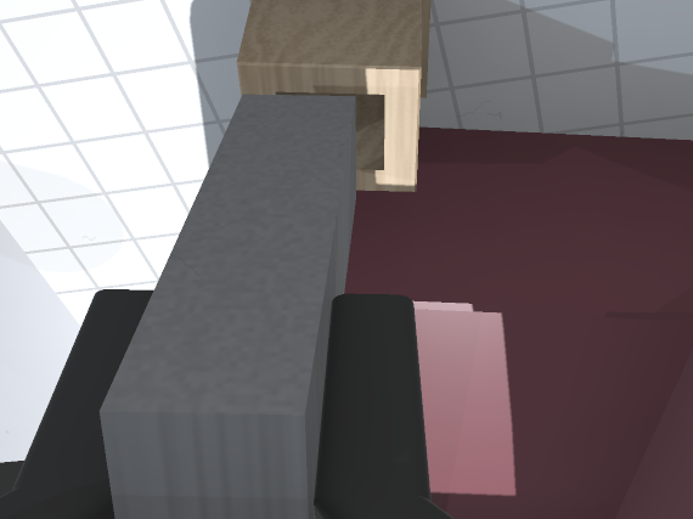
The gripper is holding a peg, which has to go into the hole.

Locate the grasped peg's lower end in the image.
[300, 146]

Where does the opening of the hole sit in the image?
[331, 132]

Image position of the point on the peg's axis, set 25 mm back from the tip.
[280, 224]

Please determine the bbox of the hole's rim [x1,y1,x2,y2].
[275, 91, 384, 170]

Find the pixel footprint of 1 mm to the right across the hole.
5.5

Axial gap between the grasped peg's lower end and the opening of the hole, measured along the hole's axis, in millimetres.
10.9 mm

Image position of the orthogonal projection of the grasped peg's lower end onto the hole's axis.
[327, 176]

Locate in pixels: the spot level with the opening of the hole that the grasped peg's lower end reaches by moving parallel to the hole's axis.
[307, 102]

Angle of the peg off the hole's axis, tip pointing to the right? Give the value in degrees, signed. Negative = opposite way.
3

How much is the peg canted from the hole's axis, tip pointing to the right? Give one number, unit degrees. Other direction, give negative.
3

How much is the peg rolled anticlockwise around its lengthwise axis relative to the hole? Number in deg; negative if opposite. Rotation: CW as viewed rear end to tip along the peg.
1

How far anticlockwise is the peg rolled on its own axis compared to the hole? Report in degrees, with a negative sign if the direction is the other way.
1

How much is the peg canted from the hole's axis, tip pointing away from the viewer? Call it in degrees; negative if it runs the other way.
19

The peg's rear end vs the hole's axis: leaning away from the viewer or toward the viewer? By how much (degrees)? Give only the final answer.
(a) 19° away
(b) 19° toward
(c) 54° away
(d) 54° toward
b

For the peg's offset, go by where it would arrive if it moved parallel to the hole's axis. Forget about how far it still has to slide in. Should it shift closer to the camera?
No

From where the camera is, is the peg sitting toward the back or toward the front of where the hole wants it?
front

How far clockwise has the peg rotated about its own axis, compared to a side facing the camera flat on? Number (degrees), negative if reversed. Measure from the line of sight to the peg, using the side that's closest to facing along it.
-15
